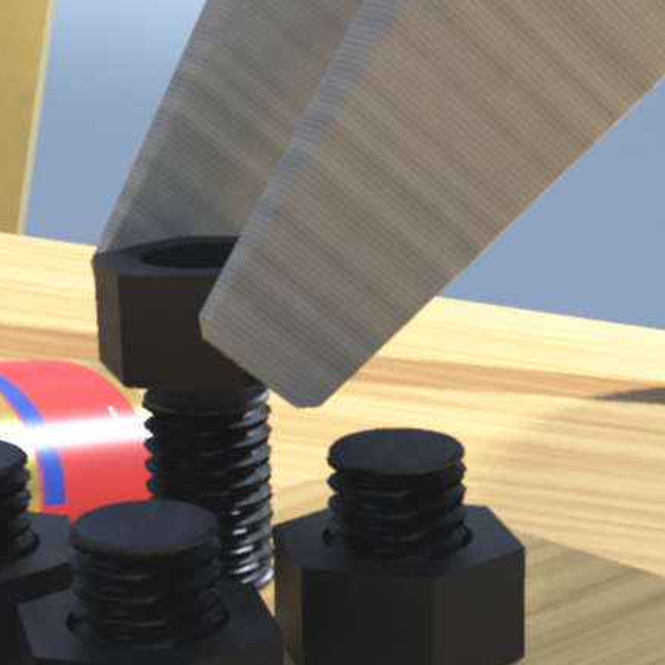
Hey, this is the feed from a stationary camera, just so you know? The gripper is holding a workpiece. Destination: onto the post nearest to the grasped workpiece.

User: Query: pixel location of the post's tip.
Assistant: [206, 390]
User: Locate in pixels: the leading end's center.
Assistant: [215, 365]
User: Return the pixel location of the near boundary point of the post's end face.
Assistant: [206, 408]
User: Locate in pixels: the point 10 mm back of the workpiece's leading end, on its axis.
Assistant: [209, 257]
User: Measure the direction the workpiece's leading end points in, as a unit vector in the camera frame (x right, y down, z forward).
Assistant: [0.04, 0.97, 0.26]
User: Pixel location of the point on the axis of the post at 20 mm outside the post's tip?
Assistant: [200, 172]
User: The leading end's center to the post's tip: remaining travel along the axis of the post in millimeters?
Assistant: 2.2 mm
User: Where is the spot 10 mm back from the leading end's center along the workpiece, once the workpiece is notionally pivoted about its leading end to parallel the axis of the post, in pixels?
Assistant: [212, 258]
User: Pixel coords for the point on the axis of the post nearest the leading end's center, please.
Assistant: [205, 367]
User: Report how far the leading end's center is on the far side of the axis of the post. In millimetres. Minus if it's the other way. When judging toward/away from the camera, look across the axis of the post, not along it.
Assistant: 0.4
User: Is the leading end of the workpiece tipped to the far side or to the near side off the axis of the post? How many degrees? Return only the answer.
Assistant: near side, 2.7°
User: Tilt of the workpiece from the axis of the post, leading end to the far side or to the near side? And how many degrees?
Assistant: near side, 2.7°
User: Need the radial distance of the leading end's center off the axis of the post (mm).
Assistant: 0.9 mm
